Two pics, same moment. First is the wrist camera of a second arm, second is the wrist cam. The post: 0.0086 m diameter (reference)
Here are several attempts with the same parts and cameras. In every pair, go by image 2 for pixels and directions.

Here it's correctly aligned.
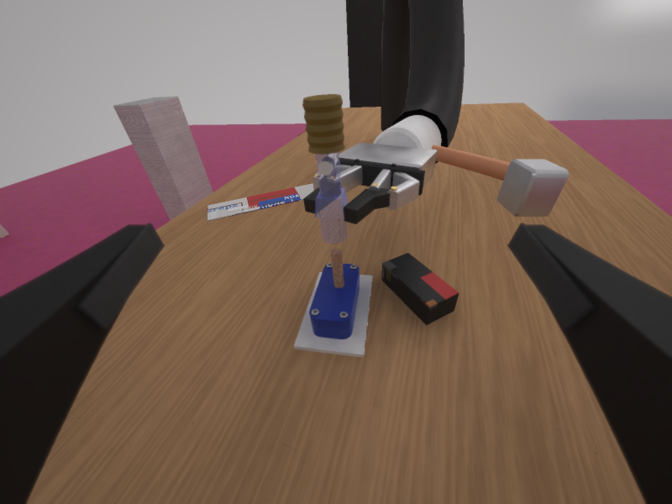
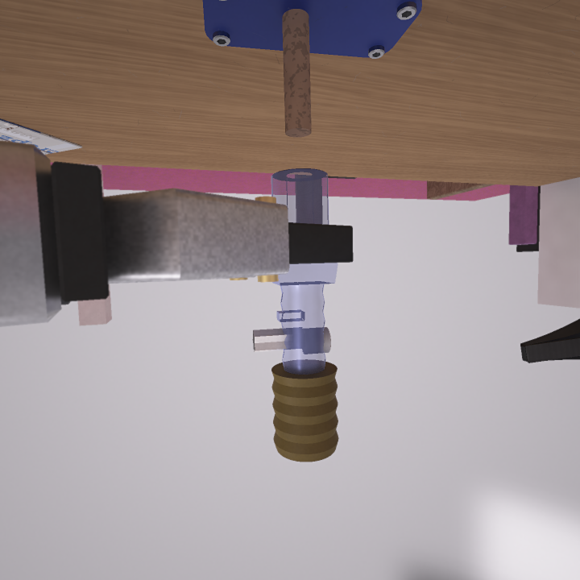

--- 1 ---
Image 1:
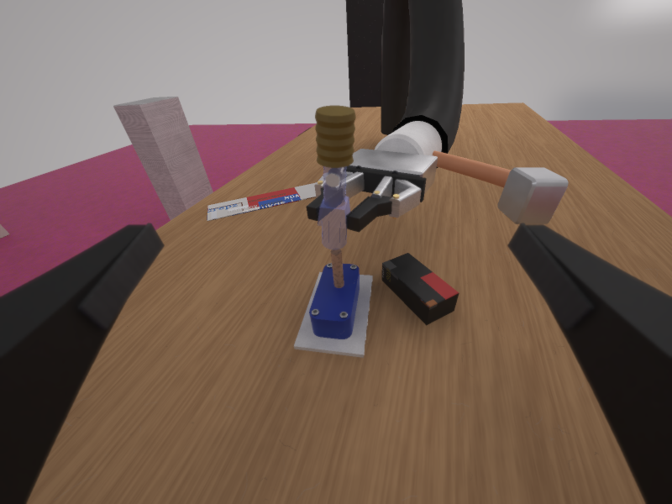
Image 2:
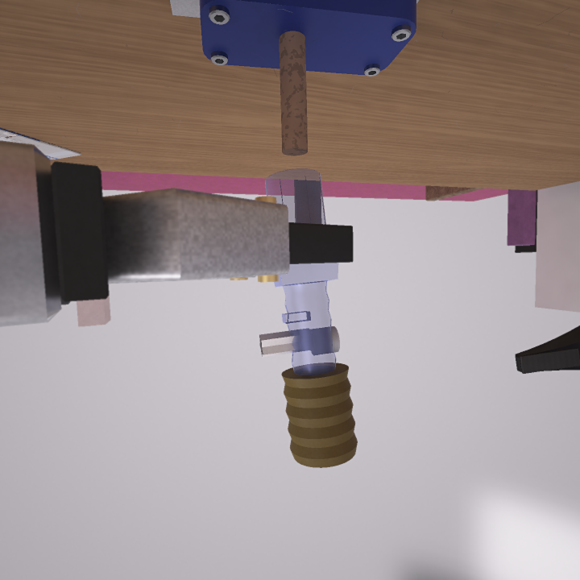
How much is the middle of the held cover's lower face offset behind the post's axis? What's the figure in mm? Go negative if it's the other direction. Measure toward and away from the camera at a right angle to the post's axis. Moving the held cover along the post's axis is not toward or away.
1
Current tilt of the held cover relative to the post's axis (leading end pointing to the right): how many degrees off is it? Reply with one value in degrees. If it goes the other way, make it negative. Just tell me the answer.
-5
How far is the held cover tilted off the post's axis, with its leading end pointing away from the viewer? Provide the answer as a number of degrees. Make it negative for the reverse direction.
5
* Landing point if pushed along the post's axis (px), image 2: [291, 152]
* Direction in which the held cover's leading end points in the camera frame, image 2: [-0.12, -0.99, 0.01]
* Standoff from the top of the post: 8 mm

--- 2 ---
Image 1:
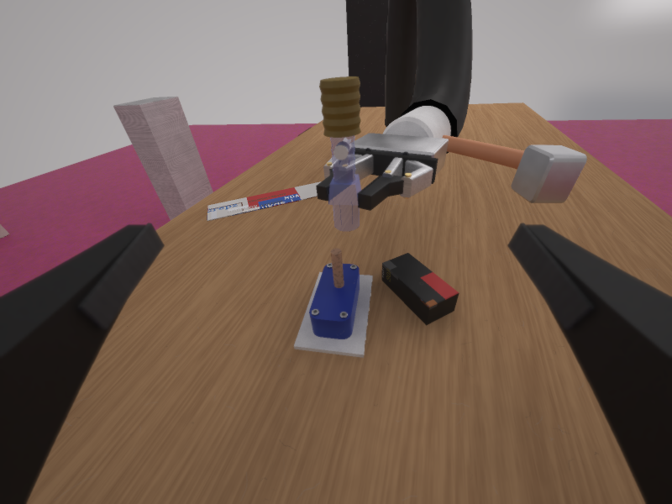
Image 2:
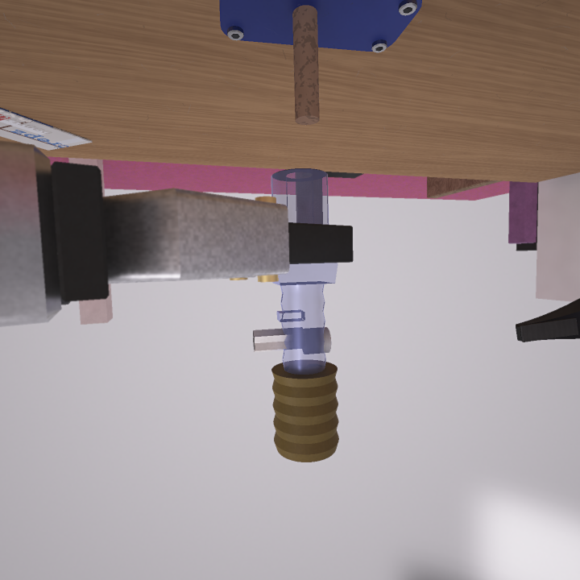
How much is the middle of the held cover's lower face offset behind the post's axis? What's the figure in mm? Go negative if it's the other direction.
-10
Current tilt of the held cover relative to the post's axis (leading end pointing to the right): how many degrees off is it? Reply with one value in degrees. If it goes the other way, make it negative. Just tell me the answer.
0
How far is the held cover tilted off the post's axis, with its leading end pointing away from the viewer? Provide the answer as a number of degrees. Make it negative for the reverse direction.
0
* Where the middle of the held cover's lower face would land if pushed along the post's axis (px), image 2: [297, 109]
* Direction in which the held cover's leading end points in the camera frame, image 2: [-0.03, -1.00, -0.07]
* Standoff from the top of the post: 21 mm

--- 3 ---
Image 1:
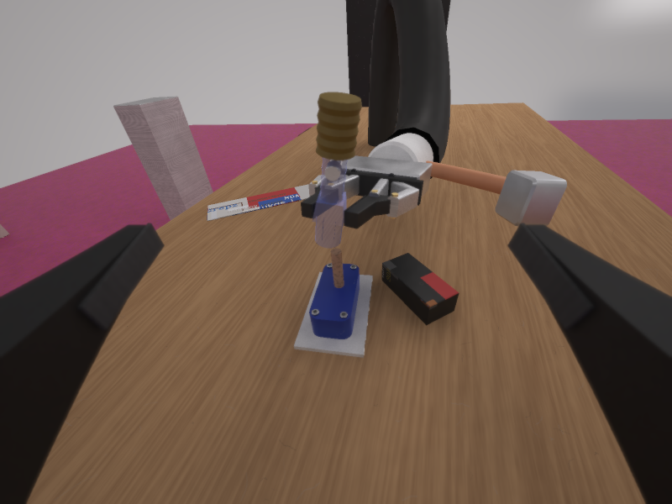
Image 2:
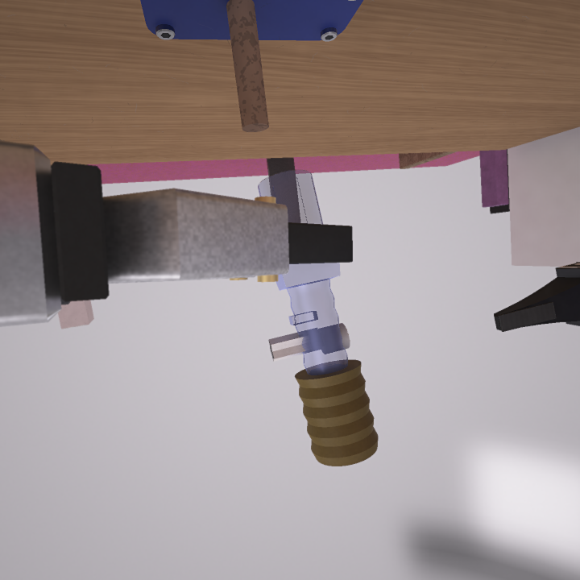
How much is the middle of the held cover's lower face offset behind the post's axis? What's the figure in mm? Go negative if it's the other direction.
5
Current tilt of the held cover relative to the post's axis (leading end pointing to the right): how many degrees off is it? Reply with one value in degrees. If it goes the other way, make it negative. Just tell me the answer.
-6
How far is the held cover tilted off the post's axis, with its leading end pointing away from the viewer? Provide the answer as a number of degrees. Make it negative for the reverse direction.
9
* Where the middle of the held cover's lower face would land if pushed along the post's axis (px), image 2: [278, 130]
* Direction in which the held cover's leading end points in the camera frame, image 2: [-0.22, -0.97, 0.02]
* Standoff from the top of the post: 17 mm
